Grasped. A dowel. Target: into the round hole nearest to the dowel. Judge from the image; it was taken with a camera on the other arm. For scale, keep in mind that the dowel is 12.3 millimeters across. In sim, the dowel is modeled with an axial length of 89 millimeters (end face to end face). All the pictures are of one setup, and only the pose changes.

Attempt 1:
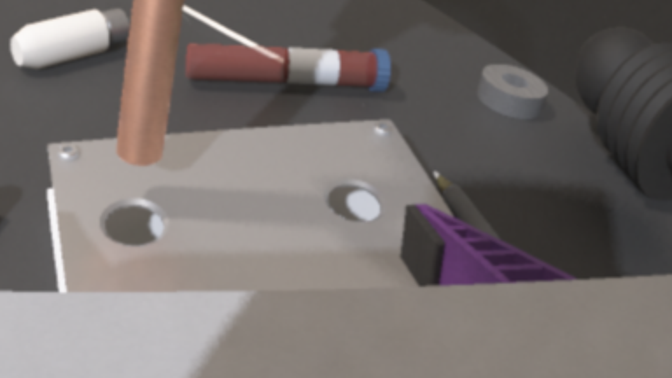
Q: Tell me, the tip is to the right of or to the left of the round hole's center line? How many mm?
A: right, 1 mm
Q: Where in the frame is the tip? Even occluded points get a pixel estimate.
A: (138, 158)

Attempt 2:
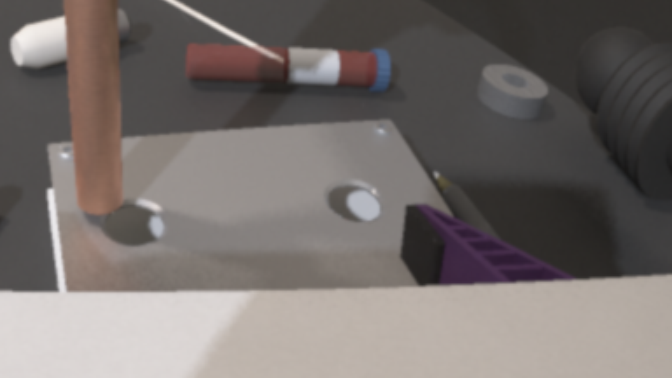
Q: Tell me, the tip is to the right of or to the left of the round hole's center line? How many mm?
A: left, 9 mm
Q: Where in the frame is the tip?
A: (100, 204)
